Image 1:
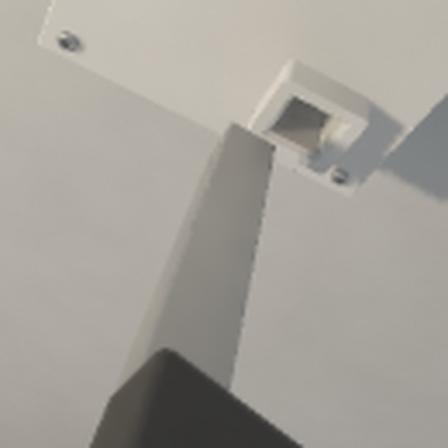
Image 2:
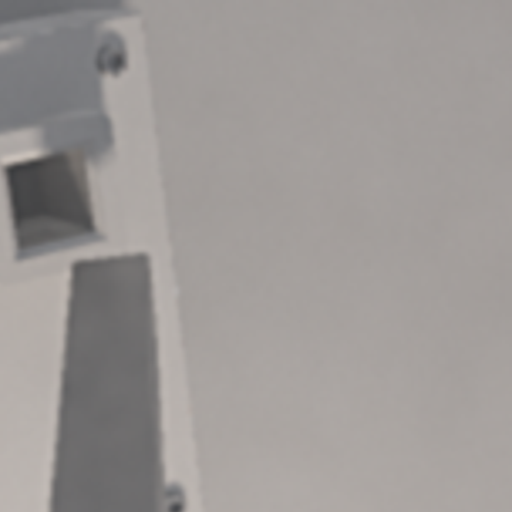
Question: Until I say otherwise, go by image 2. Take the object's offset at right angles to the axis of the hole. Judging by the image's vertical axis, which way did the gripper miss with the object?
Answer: Down
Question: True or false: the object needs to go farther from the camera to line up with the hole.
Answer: False
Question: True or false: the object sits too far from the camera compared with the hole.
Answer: True
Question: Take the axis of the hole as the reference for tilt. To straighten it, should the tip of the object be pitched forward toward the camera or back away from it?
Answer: The tip should be pitched forward toward the camera.
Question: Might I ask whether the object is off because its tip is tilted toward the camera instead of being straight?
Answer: No
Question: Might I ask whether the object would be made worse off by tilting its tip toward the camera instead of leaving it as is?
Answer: No
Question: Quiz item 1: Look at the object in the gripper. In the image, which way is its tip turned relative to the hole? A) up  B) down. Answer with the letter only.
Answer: A
